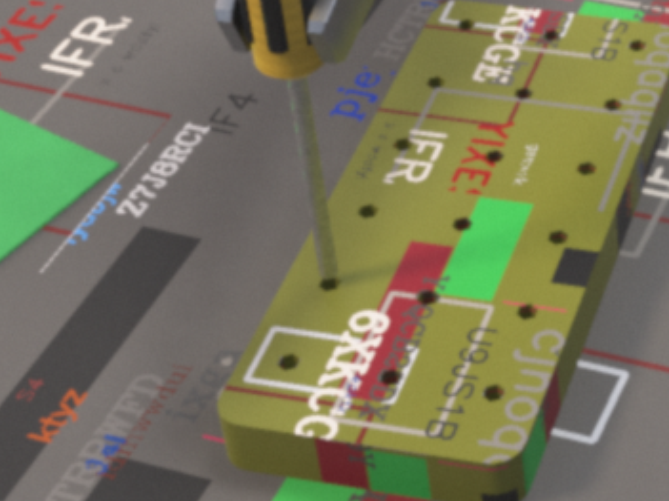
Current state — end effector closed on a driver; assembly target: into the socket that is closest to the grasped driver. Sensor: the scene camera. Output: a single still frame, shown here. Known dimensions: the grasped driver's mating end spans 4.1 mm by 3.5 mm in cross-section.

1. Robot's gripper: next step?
It's lined up and straight, so guide it straight in.
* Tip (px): x=329, y=274
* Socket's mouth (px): x=330, y=283
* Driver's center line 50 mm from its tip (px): x=300, y=98
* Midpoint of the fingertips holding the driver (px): x=277, y=42
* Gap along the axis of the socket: 0.0026 m
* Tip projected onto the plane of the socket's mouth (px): x=330, y=282
